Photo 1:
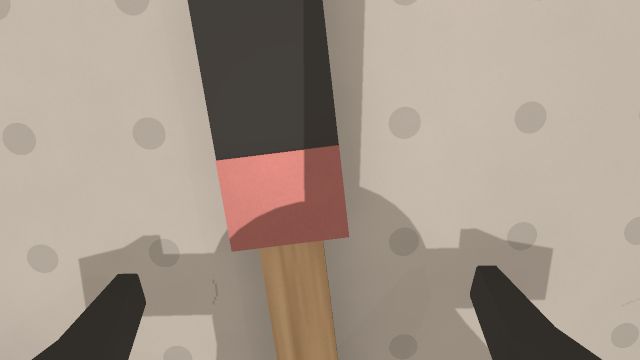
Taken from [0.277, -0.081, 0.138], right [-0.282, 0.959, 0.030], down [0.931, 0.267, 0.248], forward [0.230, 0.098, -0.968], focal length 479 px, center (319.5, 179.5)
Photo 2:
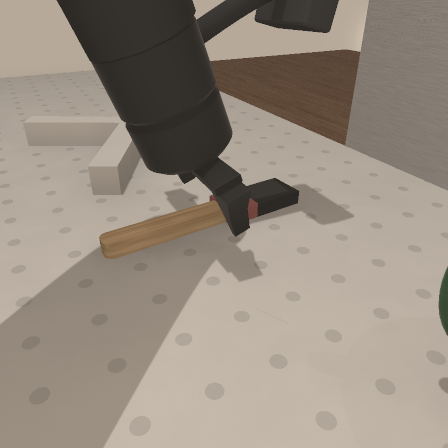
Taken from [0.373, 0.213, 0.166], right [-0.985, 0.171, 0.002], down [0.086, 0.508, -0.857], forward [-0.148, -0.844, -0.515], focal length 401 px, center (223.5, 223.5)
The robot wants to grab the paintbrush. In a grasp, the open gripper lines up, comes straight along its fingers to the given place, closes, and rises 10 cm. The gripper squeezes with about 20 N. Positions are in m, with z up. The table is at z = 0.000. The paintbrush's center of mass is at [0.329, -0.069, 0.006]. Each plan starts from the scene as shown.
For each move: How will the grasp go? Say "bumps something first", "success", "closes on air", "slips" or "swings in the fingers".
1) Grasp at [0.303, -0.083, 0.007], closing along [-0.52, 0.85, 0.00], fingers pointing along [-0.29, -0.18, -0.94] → success
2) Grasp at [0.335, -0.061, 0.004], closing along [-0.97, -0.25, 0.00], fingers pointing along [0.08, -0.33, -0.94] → bumps something first
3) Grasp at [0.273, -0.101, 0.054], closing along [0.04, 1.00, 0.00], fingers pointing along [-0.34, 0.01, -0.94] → closes on air
